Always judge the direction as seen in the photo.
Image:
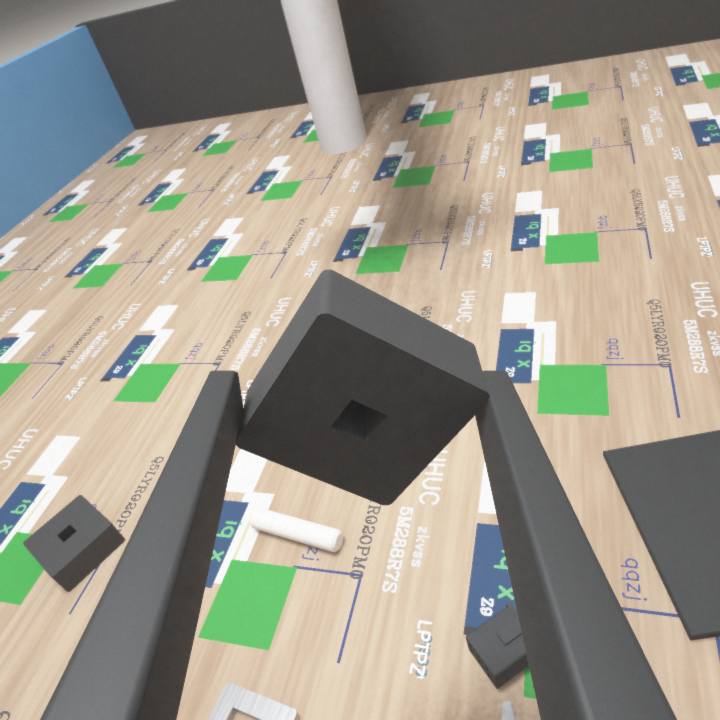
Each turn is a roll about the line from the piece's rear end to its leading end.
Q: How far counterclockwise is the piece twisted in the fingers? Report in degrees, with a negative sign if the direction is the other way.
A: -31
